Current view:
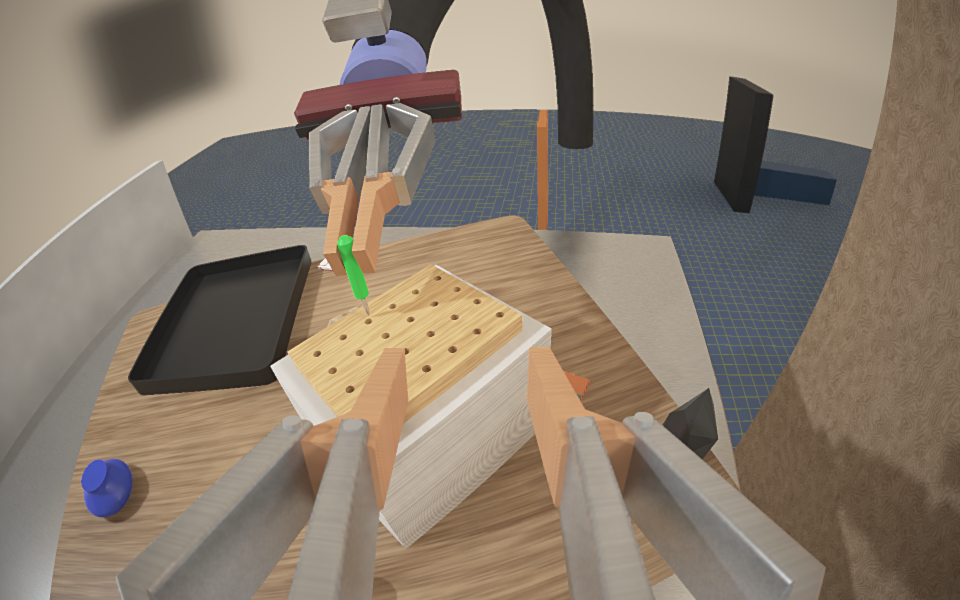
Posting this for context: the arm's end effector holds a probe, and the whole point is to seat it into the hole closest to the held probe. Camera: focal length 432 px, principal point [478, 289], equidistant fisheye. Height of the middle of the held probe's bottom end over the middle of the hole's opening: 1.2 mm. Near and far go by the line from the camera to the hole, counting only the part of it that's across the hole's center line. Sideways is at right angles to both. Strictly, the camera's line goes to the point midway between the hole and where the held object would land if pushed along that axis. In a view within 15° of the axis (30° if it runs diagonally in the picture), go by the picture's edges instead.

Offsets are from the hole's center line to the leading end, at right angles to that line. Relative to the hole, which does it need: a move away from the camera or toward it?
toward

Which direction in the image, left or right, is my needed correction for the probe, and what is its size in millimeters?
Left, 1.3 mm

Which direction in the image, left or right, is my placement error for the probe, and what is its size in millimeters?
Right, 1.3 mm

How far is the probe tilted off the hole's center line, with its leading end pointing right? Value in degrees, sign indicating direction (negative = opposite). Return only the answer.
1

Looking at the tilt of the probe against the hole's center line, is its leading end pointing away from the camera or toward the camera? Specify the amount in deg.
1° away

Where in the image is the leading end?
[369, 315]

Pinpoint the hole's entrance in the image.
[368, 321]

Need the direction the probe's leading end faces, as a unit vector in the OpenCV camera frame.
[0.09, 0.78, 0.62]

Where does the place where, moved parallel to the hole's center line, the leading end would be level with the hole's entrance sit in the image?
[369, 317]

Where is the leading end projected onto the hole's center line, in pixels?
[367, 319]
